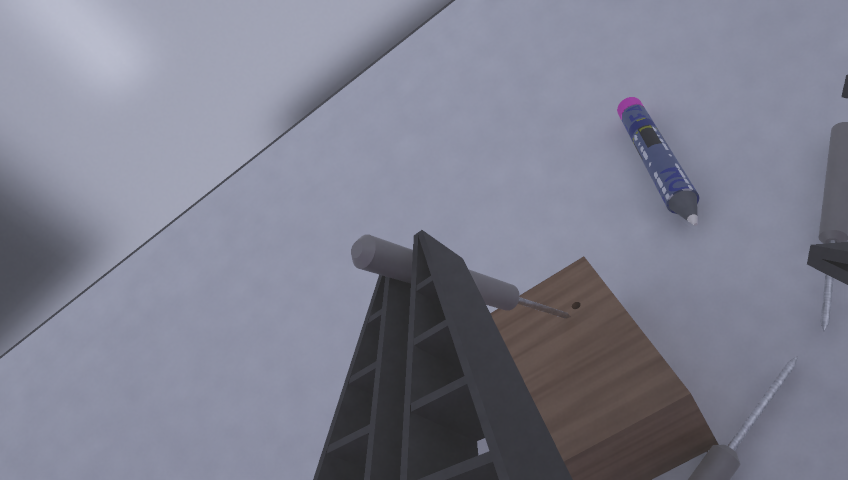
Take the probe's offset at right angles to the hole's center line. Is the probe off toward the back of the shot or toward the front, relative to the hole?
Toward the front
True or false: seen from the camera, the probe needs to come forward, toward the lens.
False
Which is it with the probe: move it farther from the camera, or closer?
Move it farther from the camera, 3.4 mm.
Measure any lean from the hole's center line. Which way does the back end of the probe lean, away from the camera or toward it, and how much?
Toward the camera, 20.3 degrees.
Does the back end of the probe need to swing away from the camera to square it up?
Yes
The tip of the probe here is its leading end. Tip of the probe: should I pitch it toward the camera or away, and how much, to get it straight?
Toward, 20.3°
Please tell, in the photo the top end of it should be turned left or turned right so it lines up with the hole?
right
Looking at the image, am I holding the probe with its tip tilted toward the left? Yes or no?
No
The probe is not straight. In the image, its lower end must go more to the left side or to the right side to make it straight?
left
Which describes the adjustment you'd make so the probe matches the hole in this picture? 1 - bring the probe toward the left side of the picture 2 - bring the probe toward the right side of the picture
2
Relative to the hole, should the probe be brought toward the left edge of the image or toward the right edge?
It should be brought toward the right edge.
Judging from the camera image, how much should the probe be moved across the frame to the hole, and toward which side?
3.9 mm toward the right
